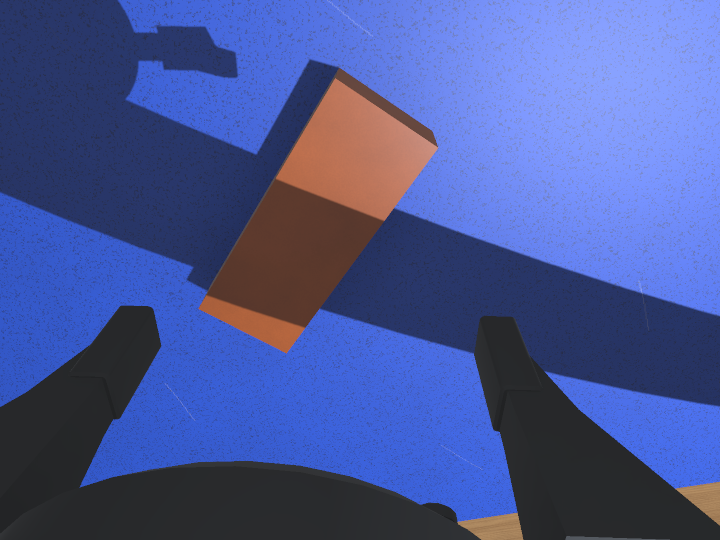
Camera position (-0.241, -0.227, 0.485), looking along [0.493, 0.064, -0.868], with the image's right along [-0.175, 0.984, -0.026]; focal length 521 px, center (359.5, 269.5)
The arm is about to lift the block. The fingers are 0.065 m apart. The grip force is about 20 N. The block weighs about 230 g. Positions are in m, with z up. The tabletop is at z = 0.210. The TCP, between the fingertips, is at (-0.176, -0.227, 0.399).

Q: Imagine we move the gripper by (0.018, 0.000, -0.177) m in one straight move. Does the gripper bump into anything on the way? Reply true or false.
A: true

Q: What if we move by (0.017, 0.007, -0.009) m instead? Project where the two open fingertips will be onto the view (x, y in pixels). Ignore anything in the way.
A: (204, 366) and (477, 375)

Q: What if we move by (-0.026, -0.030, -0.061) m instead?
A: (128, 106) and (361, 111)
